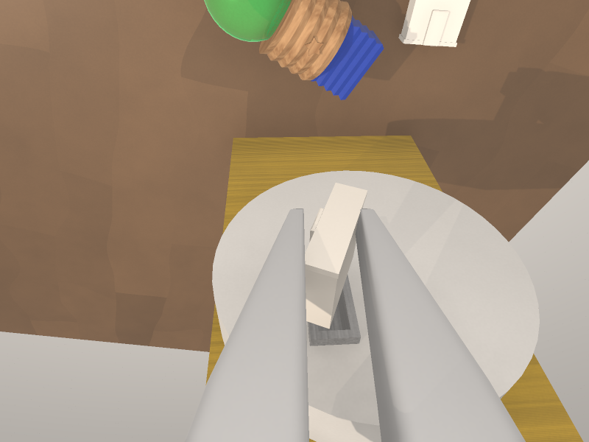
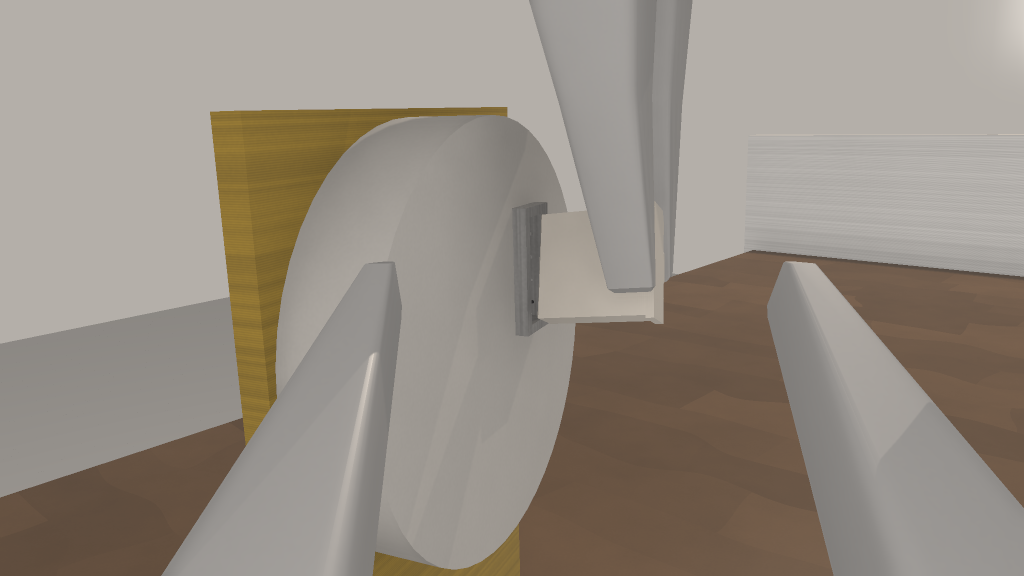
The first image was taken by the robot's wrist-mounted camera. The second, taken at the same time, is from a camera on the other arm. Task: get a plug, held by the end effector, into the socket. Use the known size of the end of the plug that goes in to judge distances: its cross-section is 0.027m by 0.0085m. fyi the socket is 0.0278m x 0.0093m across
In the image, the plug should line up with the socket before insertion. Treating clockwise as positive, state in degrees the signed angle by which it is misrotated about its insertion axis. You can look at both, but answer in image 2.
+24°

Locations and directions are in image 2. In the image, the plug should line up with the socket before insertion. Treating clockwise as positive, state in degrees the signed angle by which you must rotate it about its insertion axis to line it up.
-24°

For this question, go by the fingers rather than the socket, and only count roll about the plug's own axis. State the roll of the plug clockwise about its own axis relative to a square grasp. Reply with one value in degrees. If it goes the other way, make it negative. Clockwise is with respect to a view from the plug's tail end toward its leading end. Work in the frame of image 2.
20
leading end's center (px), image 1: (328, 286)
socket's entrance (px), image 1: (328, 290)
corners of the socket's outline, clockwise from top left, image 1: (309, 258), (336, 257), (350, 329), (318, 331)
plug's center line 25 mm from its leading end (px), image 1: (335, 235)
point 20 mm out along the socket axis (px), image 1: (334, 246)
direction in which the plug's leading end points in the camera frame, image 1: [0.00, 0.66, 0.75]
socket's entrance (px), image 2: (537, 268)
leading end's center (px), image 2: (545, 269)
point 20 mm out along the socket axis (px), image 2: (612, 273)
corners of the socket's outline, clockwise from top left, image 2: (529, 217), (543, 212), (545, 316), (532, 324)
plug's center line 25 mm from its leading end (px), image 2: (639, 263)
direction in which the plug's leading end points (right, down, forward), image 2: [-0.91, 0.05, 0.41]
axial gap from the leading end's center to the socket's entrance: 2.0 mm
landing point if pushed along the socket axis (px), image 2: (537, 269)
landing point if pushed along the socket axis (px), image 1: (328, 290)
